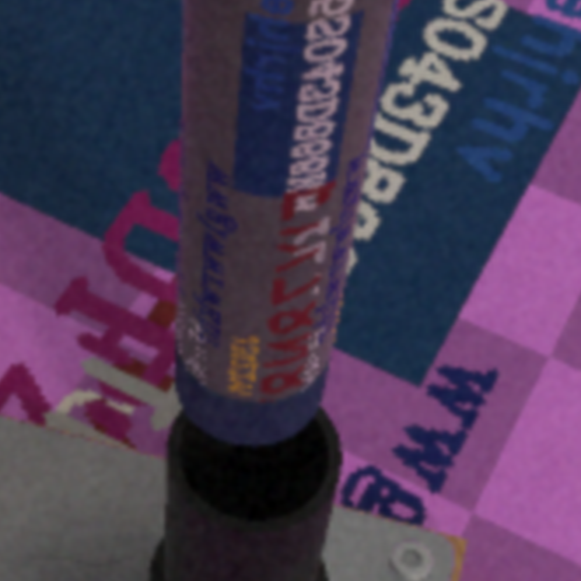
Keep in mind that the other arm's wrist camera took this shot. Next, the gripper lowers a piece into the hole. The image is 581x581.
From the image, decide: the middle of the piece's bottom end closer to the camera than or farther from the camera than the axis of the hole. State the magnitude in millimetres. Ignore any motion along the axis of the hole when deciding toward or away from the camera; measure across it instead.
farther, 3.7 mm
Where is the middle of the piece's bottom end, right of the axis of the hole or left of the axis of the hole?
left
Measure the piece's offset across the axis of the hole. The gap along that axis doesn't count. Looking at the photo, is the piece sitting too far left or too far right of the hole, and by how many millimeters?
Too far left, 1.4 mm
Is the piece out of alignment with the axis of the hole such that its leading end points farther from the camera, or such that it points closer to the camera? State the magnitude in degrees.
0°
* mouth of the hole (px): [254, 452]
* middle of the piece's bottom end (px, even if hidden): [248, 383]
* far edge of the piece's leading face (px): [255, 329]
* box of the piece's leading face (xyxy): [184, 329, 313, 441]
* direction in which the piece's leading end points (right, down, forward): [0.01, 0.56, 0.83]
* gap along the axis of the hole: 7.8 mm
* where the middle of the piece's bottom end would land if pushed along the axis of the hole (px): [244, 420]
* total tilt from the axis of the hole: 0°
